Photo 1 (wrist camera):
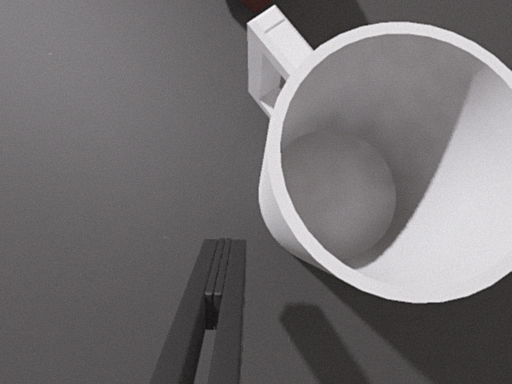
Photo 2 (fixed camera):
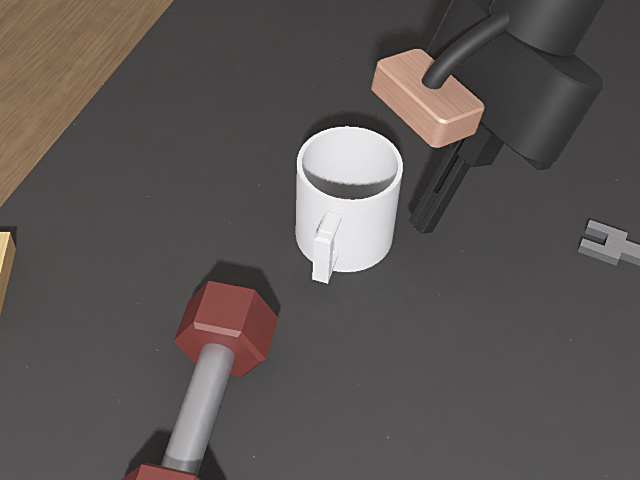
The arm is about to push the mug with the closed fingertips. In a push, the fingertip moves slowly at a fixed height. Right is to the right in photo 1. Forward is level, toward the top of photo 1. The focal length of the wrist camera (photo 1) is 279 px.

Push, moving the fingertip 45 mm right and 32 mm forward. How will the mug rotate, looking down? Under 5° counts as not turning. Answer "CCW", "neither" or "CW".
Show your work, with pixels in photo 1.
The push goes from [225, 251] to [336, 172].
In photo 1, it goes mostly right.
The center of mass is at [341, 172]. Projected to the push's height, it's at [346, 168].
The push's line passes through the center of mass.
Pushing right, through the center of mass, slides it with almost no turn.
Answer: neither

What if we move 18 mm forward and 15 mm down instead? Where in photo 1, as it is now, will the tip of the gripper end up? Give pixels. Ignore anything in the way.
[229, 208]

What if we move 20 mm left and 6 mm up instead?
[169, 253]

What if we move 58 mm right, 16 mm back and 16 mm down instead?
[358, 286]

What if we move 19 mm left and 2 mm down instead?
[177, 251]
